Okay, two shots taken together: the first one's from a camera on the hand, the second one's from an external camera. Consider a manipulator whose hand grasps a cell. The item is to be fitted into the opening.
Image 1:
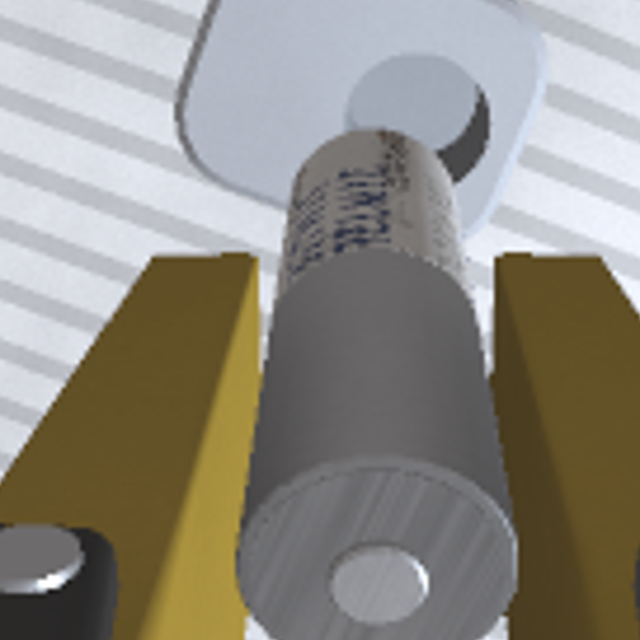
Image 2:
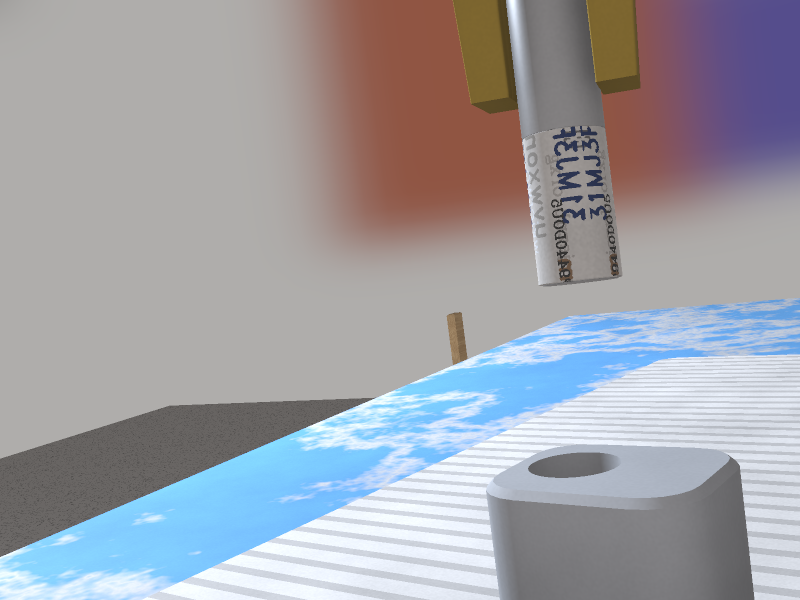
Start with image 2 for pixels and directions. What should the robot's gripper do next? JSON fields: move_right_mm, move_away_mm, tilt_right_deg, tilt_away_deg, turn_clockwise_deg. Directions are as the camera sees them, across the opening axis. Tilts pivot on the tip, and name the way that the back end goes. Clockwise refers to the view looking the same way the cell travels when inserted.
{"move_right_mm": -6.1, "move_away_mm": 0.4, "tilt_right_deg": 0, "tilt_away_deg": -5, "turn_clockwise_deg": 0}
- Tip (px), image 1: [373, 205]
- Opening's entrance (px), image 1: [417, 124]
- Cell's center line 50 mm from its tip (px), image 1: [375, 451]
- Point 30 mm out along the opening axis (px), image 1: [425, 178]
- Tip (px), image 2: [580, 282]
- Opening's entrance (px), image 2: [574, 464]
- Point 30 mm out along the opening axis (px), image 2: [558, 332]
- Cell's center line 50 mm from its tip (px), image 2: [554, 58]
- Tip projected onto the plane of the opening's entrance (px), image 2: [602, 462]
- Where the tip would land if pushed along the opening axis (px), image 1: [373, 126]
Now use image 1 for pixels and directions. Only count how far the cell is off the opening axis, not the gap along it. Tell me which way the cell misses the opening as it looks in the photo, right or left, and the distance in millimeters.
Left, 6 millimeters
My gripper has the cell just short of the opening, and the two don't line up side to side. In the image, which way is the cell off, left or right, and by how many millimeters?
Left, 6 mm
